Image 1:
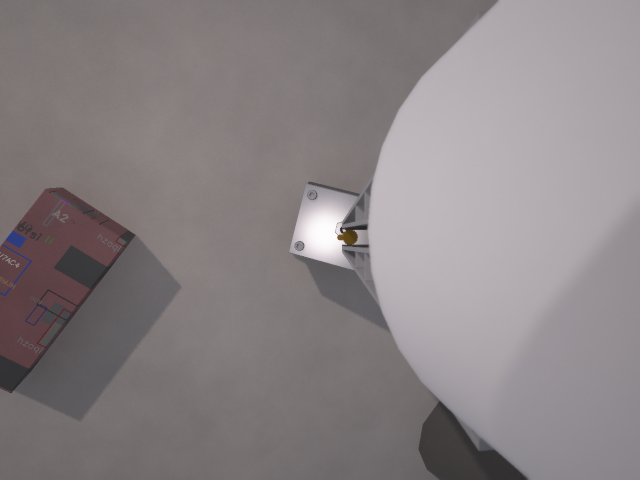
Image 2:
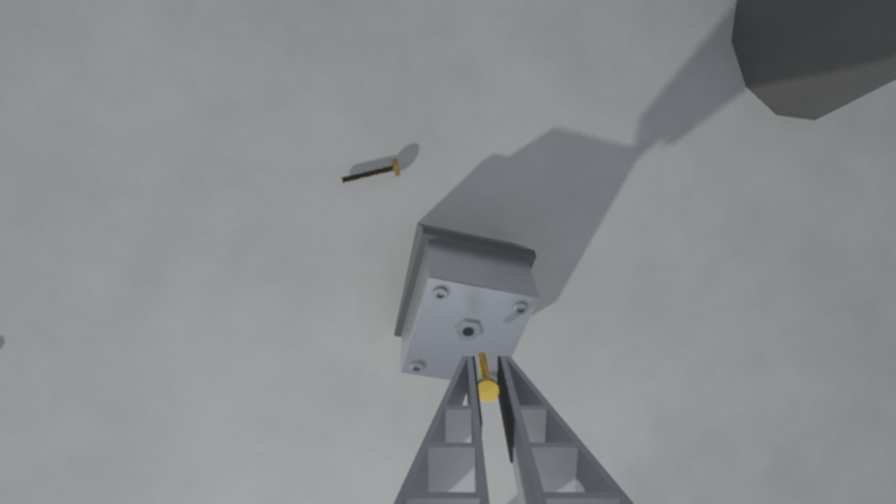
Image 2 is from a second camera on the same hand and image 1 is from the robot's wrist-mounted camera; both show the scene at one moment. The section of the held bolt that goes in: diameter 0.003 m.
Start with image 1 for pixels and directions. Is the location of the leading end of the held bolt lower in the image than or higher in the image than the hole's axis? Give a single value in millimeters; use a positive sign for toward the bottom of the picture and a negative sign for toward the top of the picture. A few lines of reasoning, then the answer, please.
Tip at [339, 237], hole at [343, 229]
Gap along the axis ≈ 11.1 mm
Pushed straight in, it lands at [341, 236]
Its miss has a component of 6.9 px toward the bottom of the picture
Scale that way ≈ 1.83 px/mm
Offset = 6.9 / 1.83 = 3.8 mm
So: 3.8
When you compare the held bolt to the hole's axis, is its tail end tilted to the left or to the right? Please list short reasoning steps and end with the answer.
Tip at [339, 237]
20 mm back along its center line: [348, 237]
If it were straight, that would be at [335, 239]
The difference has a component of 13.4 px to the right
At about 2.13 px/mm, that's 13.4 / 2.13 = 6.3 mm
Its tail end leans asin(6.3 / 20) = 18° that way, so its tip points to the left
So: Right
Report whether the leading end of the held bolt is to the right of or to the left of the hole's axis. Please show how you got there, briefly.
Tip at [339, 237], hole at [343, 229]
Gap along the axis ≈ 11.1 mm
Pushed straight in, it lands at [341, 236]
Its miss has a component of 2.1 px to the left
Scale that way ≈ 1.83 px/mm
Offset = 2.1 / 1.83 = 1.1 mm
So: Left
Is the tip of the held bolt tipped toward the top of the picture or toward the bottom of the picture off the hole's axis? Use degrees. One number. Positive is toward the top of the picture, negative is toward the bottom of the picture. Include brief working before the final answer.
Tip at [339, 237]
20 mm back along its center line: [348, 237]
If it were straight, that would be at [335, 239]
The difference has a component of 1.9 px toward the top of the picture
At about 2.14 px/mm, that's 1.9 / 2.14 = 0.9 mm
Its tail end leans asin(0.9 / 20) = 3° that way, so its tip points toward the bottom of the picture
So: -3
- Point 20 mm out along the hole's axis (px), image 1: [340, 230]
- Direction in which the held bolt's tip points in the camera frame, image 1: [-0.16, 0.00, 0.99]
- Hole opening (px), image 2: [468, 331]
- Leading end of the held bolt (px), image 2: [481, 355]
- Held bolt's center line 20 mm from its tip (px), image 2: [486, 385]
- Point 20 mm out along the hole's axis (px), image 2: [473, 373]
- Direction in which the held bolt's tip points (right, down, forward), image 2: [0.00, -0.25, 0.97]
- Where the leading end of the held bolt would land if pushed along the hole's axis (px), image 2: [478, 333]
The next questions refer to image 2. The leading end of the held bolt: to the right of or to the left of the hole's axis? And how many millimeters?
Right, 3.6 mm
